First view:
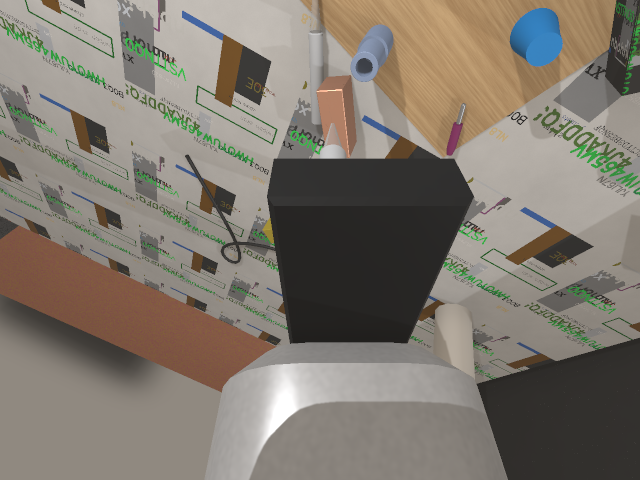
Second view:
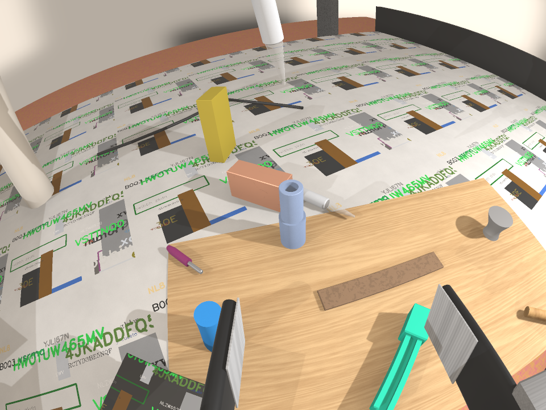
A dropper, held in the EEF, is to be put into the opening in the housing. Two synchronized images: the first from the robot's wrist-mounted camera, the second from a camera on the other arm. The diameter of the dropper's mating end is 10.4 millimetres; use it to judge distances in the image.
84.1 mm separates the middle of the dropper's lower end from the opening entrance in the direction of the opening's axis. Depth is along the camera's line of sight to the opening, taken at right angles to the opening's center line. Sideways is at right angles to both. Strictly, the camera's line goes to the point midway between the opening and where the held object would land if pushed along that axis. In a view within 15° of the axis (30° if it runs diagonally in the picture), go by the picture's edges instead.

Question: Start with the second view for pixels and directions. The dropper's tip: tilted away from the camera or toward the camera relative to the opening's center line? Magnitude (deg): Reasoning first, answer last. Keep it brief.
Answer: If it were straight, the dropper would be seen about 69° from end-on
It's seen about 57° from end-on
Its tail end leans 69 - 57 = 12° toward the camera, so its tip points away from the camera
Answer: 12° away
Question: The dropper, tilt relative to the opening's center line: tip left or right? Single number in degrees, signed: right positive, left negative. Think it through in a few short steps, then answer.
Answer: Tip at (283, 84)
50 mm back along its center line: (266, 12)
If it were straight, that would be at (278, 6)
The difference has a component of 12.1 px left
At about 1.83 px/mm, that's 12.1 / 1.83 = 6.6 mm
Its tail end leans asin(6.6 / 50) = 8° that way, so its tip points right
Answer: 8
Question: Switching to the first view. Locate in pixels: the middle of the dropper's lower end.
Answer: (332, 124)
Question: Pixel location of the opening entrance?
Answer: (364, 67)
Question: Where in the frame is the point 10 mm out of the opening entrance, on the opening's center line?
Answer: (361, 72)
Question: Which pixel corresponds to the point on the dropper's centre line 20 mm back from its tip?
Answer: (332, 143)
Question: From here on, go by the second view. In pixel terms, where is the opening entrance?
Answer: (290, 186)
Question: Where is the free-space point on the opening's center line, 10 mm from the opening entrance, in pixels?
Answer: (290, 176)
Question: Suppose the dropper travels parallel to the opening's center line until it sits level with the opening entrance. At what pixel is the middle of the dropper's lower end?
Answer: (289, 186)
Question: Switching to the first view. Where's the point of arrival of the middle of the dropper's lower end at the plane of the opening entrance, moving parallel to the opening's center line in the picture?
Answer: (363, 69)
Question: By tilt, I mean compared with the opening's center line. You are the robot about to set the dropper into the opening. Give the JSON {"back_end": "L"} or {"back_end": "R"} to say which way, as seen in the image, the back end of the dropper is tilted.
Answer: {"back_end": "R"}
